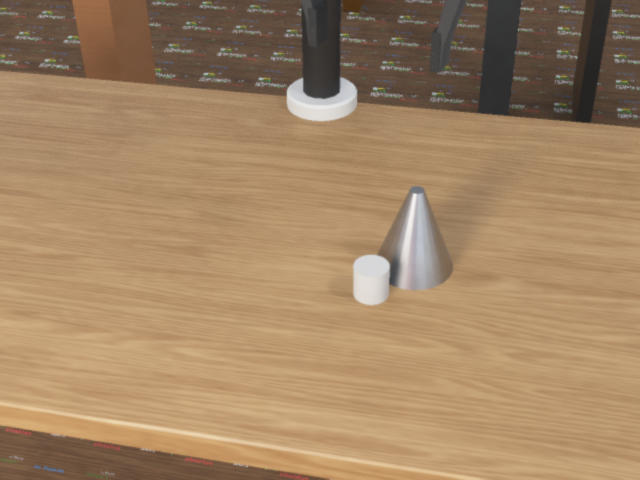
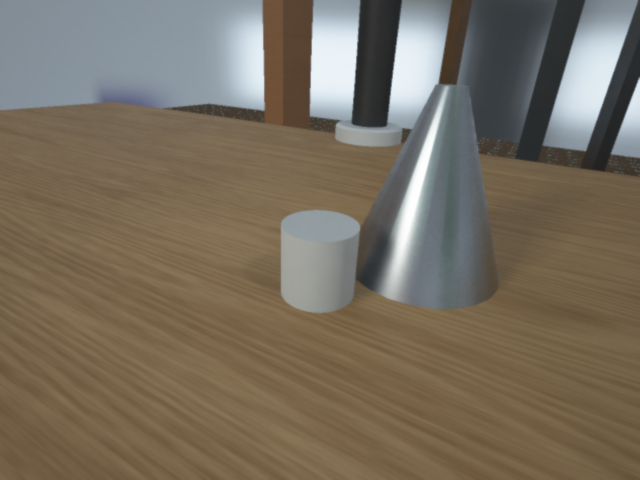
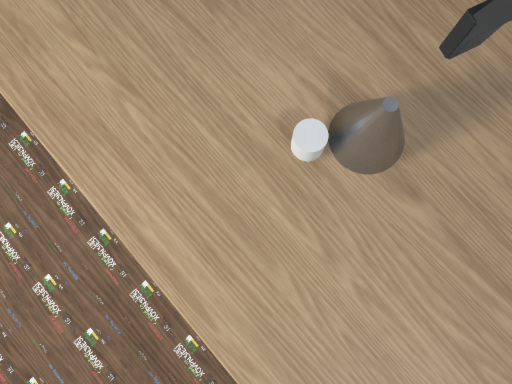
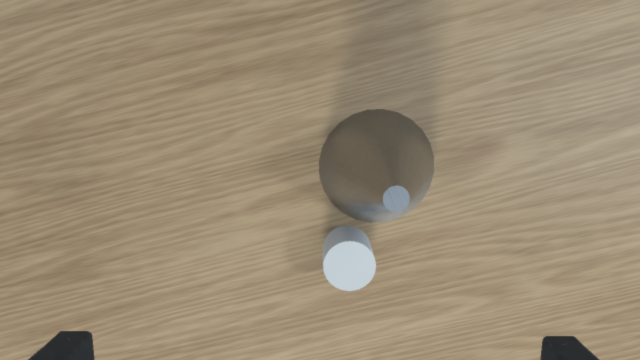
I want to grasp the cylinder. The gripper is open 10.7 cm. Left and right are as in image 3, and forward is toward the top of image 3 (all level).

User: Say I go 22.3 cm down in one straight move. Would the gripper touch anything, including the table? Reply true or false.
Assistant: true
